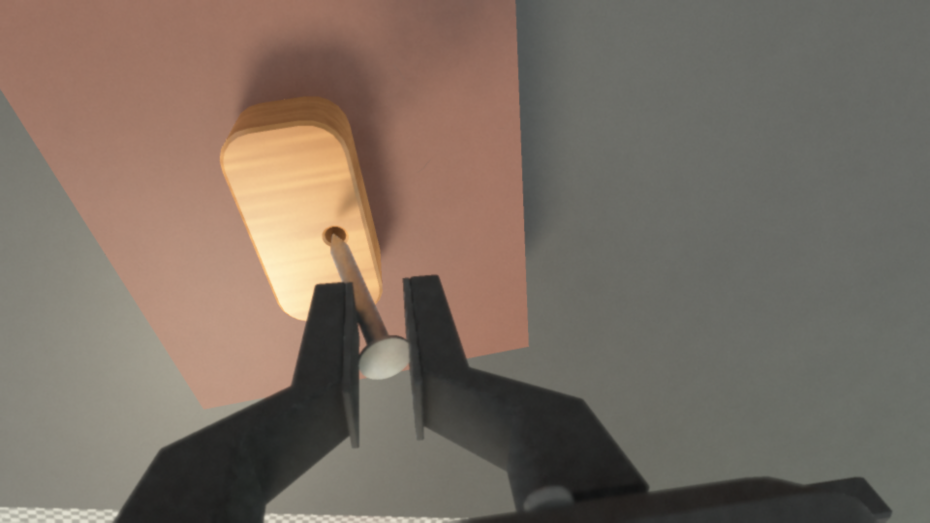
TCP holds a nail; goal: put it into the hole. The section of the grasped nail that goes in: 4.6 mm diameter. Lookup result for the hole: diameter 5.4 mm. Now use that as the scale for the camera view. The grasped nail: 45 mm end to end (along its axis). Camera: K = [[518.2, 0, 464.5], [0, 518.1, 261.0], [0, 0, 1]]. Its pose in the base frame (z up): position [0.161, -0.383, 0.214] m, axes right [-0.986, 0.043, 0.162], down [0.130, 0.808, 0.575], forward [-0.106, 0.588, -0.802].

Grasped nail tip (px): (333, 235)
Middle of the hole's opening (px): (335, 236)
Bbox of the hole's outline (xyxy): [324, 227, 346, 245]
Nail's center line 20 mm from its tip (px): (353, 281)
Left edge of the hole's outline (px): (324, 235)
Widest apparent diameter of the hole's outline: 22 px
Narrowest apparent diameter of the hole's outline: 18 px
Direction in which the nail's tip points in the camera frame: [-0.40, -0.55, 0.73]
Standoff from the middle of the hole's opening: 4 mm
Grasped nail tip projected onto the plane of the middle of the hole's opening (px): (334, 227)

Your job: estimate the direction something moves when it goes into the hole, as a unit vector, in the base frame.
[0.00, 0.00, -1.00]

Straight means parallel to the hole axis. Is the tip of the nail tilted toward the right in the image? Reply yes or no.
no

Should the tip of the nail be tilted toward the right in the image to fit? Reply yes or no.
yes

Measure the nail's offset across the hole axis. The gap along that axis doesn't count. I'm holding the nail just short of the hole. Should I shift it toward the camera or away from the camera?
I should shift it away from the camera.

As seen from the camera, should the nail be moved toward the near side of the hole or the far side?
far

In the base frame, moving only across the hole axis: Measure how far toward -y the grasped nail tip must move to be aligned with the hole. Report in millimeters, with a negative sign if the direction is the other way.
-3

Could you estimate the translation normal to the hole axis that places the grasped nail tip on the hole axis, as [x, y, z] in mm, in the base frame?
[0.2, 2.8, 0.0]

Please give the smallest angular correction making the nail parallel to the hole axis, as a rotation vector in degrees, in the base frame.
[2, 14, 0]
